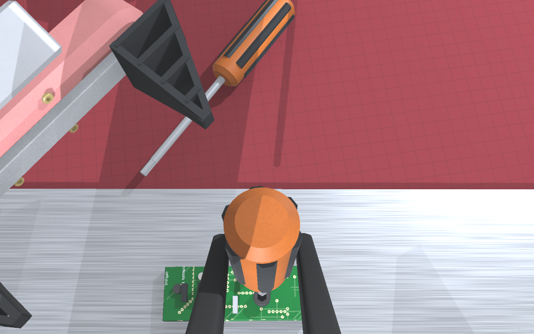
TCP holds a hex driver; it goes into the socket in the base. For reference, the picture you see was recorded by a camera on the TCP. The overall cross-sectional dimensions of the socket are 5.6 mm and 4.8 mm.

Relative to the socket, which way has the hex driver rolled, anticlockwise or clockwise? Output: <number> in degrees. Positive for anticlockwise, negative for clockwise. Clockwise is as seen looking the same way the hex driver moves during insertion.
0

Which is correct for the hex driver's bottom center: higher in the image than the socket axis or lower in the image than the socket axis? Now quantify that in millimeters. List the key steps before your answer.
Bottom at (262, 291), socket at (261, 296)
Gap along the axis ≈ 22.0 mm
Pushed straight in, it lands at (262, 296)
Its miss has a component of 0.2 px toward the top of the picture
Scale that way ≈ 1.89 px/mm
Offset = 0.2 / 1.89 = 0.1 mm
Answer: 0.1 mm higher
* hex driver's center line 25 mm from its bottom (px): (262, 284)
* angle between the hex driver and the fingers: 45°
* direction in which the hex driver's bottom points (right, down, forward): [-0.01, 0.33, 0.95]
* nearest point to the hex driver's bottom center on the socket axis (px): (261, 291)
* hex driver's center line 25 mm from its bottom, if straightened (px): (262, 285)
